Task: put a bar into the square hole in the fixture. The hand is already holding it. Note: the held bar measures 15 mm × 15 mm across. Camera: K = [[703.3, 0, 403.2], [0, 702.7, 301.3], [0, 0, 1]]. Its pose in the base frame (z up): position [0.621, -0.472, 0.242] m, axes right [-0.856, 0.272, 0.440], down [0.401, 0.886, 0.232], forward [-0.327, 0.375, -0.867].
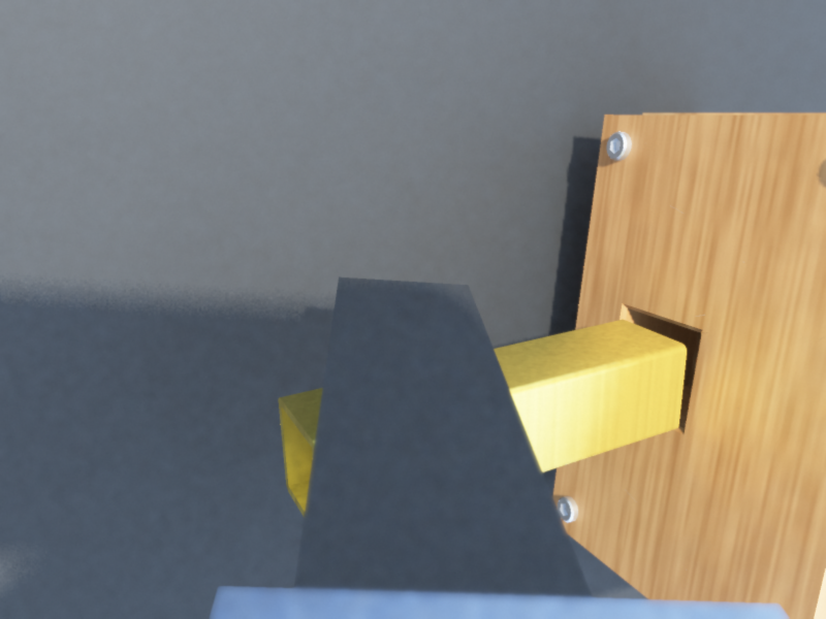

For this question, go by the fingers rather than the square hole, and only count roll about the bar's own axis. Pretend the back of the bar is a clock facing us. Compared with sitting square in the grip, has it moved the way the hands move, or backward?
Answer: It has moved backward, 4°.

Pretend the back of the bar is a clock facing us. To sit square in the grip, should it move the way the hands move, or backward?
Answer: It should move the way the hands move, 4°.

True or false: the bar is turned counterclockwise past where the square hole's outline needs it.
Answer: False

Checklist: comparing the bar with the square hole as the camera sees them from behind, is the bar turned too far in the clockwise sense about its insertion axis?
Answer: Yes

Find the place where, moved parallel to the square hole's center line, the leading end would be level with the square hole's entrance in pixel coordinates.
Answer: (660, 371)

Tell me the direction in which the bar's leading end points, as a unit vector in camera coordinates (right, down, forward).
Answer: [0.90, -0.16, 0.41]

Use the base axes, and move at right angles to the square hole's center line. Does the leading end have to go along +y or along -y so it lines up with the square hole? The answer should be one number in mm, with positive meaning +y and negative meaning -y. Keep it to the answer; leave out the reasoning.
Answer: -0.2

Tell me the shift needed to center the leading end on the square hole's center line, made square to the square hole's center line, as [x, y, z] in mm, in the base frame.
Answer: [-0.1, -0.2, -2.0]

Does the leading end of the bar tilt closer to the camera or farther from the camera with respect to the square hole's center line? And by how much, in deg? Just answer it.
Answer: 3° closer

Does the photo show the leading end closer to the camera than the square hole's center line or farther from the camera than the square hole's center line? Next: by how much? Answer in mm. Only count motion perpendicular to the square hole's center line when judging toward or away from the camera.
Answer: 1.8 mm closer

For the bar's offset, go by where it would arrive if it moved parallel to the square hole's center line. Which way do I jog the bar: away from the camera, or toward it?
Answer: away

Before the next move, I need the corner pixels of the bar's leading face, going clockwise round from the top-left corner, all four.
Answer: (619, 317), (687, 345), (678, 431), (613, 395)

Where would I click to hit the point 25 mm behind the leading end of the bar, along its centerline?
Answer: (525, 406)

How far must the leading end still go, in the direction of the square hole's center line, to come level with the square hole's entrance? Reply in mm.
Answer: 2.8 mm

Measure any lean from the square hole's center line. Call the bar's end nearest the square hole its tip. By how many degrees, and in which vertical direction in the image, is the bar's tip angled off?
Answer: 7° up

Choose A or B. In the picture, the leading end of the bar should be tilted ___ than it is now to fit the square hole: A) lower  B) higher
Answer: A

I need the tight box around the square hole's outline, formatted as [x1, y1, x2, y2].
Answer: [611, 308, 697, 428]

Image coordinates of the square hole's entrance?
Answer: (651, 366)

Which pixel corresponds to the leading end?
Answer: (647, 372)
